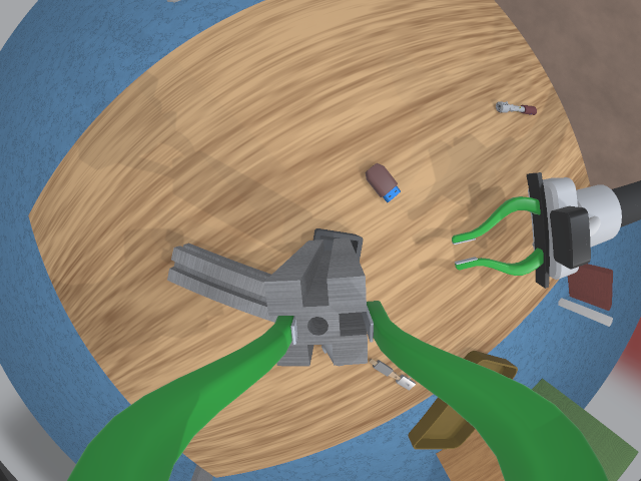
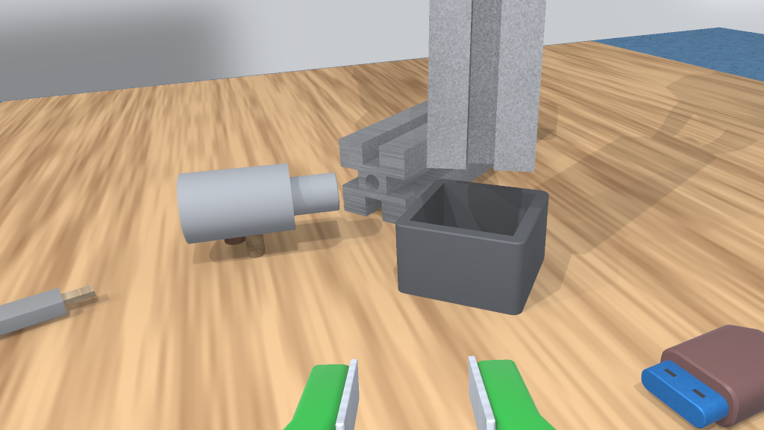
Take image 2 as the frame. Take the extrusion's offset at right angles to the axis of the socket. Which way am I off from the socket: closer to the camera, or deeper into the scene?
Deeper into the scene.
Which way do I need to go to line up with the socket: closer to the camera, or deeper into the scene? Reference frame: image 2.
Closer to the camera.
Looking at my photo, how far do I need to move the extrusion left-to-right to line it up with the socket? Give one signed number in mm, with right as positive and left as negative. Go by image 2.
-1.7 mm
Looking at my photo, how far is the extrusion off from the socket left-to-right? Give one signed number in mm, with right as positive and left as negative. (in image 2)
+1.7 mm
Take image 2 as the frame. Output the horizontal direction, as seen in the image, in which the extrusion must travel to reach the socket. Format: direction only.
left
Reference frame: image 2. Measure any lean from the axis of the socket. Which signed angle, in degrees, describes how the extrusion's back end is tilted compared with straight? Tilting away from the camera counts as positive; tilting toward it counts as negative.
+7.9°
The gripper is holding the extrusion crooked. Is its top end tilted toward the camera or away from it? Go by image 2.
away
